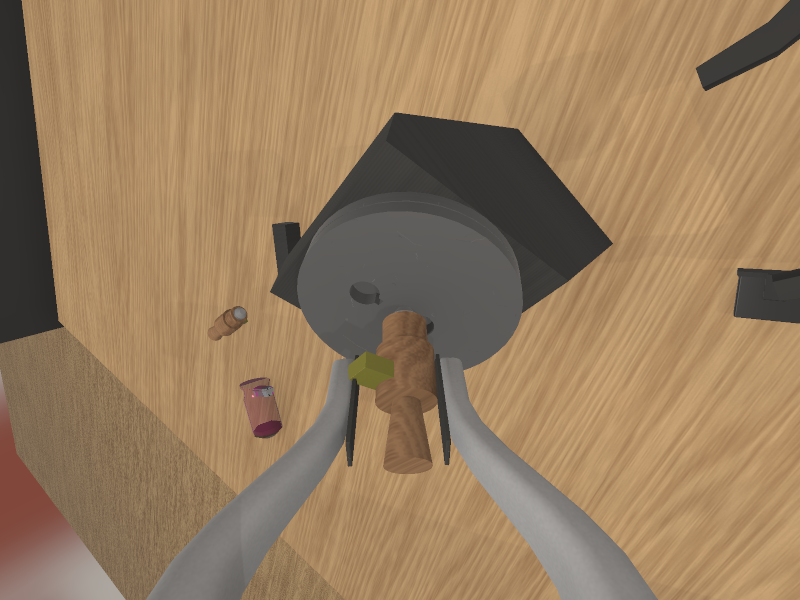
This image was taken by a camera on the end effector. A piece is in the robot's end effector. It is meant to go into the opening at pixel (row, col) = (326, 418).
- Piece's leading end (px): [404, 310]
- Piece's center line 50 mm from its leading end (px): [407, 459]
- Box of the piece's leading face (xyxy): [396, 306, 411, 314]
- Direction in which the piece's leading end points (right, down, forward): [-0.01, -0.78, 0.63]
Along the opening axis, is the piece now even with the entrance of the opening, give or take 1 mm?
Yes
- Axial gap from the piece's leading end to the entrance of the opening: 1 mm
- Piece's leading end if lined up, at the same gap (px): [418, 327]
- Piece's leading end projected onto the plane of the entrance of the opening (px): [404, 308]
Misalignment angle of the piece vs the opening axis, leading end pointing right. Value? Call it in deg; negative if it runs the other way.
-8
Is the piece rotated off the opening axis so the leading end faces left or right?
Left
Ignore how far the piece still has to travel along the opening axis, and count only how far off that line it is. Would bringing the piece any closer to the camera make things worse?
Yes
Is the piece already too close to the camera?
Yes
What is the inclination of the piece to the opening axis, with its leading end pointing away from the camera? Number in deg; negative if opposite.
-8
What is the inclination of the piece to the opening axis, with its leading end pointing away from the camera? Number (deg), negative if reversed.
-8
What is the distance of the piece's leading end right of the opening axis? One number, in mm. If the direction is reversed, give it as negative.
-6
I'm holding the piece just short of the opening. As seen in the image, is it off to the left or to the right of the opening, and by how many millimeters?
To the left, 6 mm
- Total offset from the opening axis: 9 mm
